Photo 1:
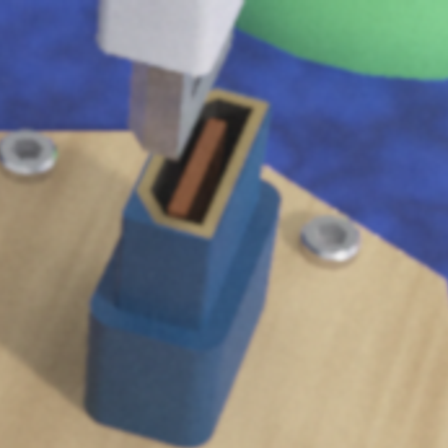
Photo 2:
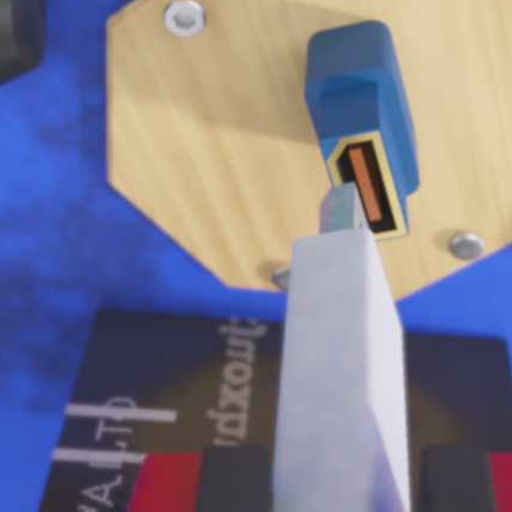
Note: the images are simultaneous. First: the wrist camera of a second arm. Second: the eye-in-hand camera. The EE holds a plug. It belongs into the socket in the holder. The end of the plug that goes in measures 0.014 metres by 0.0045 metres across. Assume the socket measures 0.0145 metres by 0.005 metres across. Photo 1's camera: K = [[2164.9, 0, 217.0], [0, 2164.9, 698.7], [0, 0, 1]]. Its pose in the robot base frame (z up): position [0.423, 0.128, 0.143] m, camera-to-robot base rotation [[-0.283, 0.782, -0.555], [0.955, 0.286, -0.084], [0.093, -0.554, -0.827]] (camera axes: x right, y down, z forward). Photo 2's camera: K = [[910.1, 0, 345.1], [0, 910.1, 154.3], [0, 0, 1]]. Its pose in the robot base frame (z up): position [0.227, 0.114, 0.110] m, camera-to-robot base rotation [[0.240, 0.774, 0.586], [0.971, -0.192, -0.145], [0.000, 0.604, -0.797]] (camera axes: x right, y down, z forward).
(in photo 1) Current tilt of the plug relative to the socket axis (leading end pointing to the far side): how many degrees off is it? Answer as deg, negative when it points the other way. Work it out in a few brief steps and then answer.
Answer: If it were straight, the plug would be seen about 49° from end-on
It's seen about 50° from end-on
Its rear end leans 50 - 49 = 1° to the far side, so its leading end points to the near side
Answer: -1
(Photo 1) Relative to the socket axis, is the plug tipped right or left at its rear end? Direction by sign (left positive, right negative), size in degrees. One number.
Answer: 1
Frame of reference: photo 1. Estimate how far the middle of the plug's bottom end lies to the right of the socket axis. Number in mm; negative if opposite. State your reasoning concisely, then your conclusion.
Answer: Leading end at [175, 96], socket at [198, 157]
Gap along the axis ≈ 5.9 mm
Pushed straight in, it lands at [170, 155]
Its miss has a component of 28.5 px left
Scale that way ≈ 12.72 px/mm
Offset = 28.5 / 12.72 = 2.2 mm
Answer: -2.2
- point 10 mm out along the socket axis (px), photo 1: [210, 56]
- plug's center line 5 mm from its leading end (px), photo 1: [180, 43]
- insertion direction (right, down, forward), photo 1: [-0.09, 0.55, 0.83]
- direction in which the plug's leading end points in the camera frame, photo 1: [-0.08, 0.56, 0.82]
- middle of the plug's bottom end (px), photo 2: [349, 230]
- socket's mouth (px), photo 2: [365, 190]
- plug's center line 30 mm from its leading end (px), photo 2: [346, 453]
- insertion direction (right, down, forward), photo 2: [0.00, -0.60, 0.80]
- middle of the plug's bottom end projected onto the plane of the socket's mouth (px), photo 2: [349, 197]
